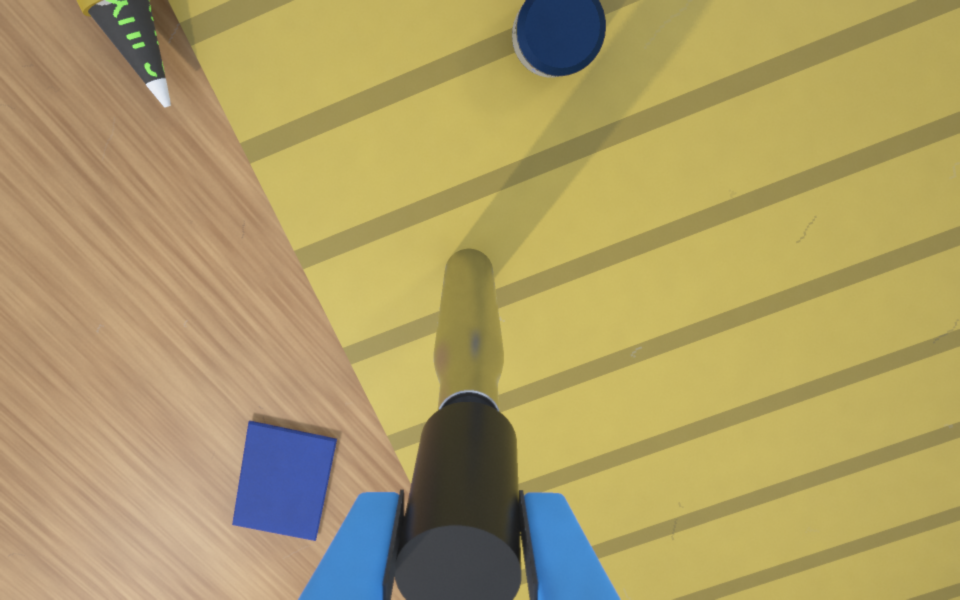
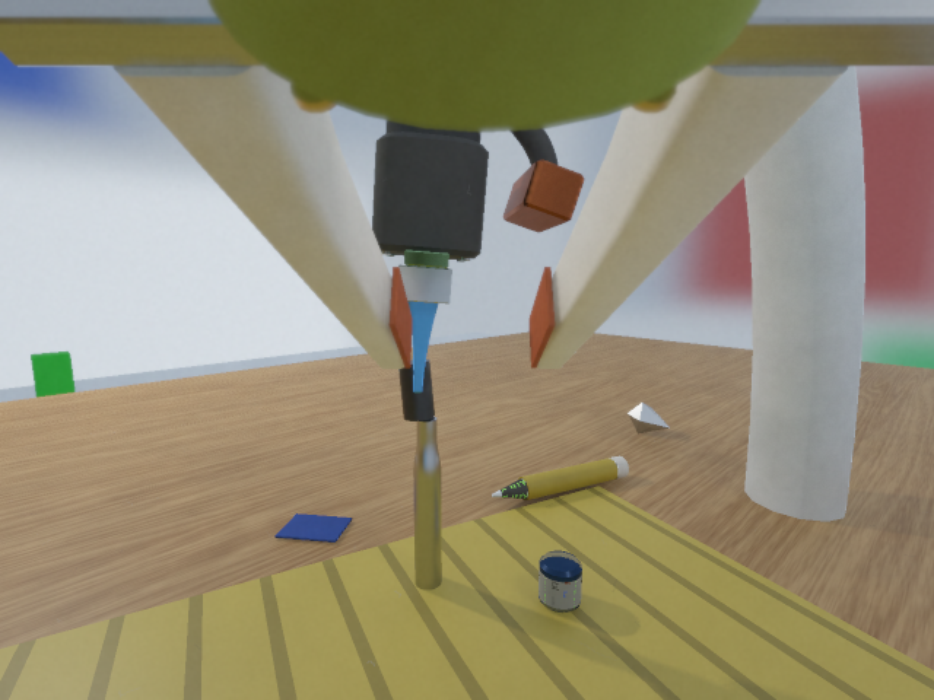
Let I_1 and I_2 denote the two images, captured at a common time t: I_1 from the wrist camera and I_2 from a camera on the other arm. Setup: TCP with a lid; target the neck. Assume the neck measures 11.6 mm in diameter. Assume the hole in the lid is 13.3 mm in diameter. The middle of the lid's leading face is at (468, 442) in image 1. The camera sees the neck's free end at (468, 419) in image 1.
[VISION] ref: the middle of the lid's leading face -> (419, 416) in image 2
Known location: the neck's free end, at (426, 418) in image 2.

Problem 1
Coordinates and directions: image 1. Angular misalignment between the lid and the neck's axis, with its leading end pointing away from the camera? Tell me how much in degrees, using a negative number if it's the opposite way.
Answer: -5

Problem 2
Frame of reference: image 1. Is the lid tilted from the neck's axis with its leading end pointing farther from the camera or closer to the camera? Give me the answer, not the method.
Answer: Closer

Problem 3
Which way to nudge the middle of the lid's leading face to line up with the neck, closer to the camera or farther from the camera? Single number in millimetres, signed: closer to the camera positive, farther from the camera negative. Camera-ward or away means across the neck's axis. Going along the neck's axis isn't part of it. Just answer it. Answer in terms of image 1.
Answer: 4

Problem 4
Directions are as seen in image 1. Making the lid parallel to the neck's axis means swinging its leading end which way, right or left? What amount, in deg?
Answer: Left, 3°
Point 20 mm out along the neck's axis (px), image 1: (468, 483)
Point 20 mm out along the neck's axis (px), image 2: (426, 383)
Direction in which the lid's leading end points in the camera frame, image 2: [0.08, 0.99, 0.12]
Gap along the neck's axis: 1 mm
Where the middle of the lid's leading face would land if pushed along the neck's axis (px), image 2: (419, 418)
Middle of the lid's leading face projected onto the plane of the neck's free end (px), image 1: (468, 439)

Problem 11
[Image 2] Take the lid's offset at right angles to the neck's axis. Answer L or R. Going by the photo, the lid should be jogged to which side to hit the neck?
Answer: R

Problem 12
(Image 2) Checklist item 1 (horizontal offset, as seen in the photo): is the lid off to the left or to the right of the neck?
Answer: Left
